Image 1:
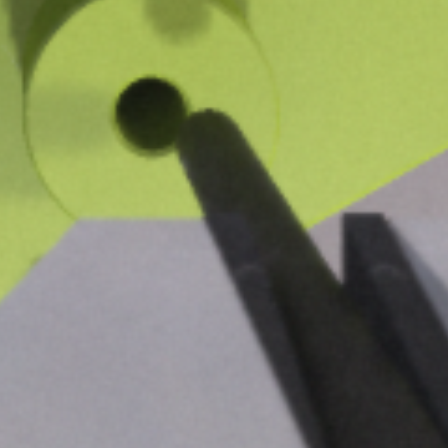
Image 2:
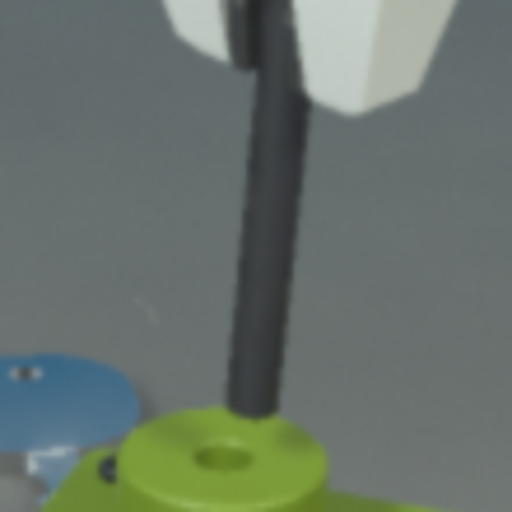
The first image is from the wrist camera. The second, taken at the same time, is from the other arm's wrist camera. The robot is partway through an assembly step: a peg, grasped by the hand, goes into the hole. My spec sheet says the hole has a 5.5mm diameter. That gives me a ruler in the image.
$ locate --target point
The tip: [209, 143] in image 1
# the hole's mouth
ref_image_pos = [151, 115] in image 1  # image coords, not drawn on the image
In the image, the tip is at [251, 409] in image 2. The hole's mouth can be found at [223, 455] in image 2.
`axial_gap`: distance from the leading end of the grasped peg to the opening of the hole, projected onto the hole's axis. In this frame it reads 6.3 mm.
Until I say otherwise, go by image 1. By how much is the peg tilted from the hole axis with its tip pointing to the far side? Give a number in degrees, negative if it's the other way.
+3.5

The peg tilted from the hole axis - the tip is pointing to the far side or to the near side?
Far side

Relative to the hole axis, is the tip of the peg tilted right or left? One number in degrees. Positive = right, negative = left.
-2.3

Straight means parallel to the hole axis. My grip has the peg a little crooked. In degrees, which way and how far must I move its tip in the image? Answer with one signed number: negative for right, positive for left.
-2.3°

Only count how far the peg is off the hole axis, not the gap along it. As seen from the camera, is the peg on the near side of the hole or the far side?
far

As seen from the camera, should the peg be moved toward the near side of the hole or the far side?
near
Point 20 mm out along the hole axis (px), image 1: [177, 212]
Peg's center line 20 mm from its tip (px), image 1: [255, 229]
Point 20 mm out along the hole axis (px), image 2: [227, 257]
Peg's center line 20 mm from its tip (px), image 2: [272, 202]
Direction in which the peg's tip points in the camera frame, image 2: [-0.14, 0.84, 0.53]
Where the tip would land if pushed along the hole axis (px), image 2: [249, 469]
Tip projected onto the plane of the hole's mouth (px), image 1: [199, 116]
